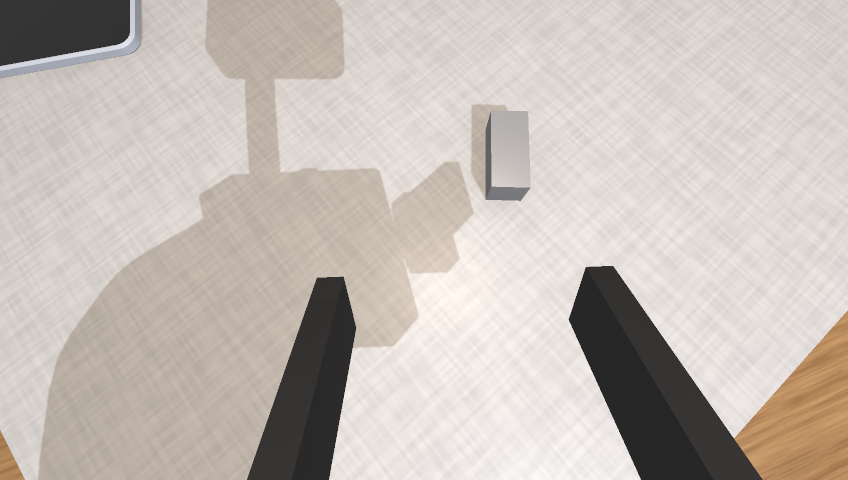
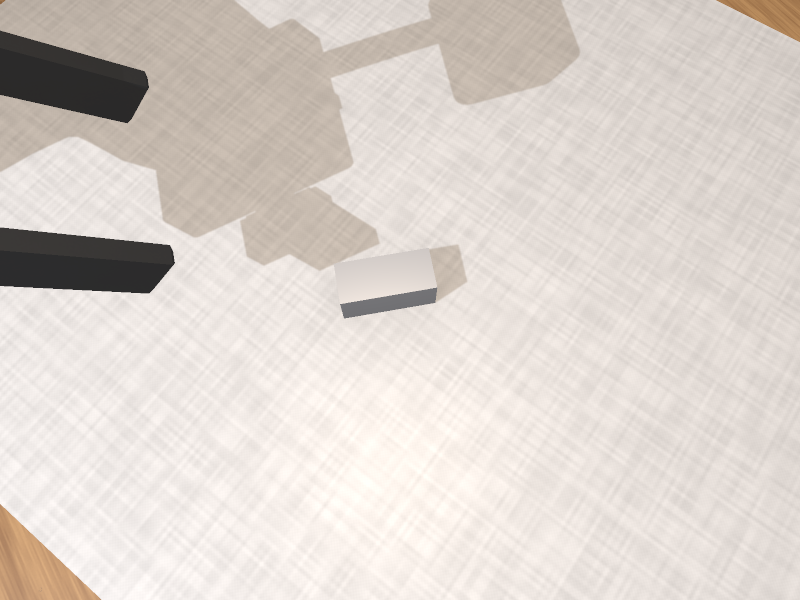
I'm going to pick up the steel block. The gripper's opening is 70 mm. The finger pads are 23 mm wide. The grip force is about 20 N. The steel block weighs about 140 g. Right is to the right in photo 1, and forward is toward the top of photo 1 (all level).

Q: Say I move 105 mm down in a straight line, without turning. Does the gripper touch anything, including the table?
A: Yes
